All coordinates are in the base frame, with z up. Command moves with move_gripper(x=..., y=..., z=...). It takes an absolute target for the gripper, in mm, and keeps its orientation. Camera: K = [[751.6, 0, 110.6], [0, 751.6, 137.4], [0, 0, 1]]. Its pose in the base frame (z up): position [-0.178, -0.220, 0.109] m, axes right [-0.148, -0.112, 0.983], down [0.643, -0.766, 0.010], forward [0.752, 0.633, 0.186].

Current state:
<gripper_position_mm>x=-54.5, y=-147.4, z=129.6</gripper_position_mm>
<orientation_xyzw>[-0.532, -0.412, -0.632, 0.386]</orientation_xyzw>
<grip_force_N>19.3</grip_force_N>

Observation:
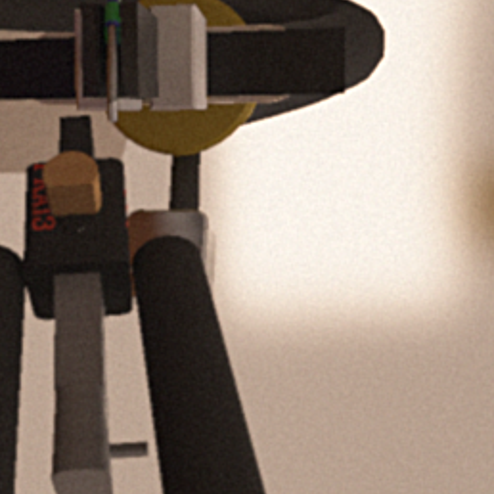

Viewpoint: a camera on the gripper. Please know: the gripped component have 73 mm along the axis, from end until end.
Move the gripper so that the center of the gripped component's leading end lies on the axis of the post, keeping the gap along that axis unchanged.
move_gripper(x=-51.9, y=-148.4, z=137.4)
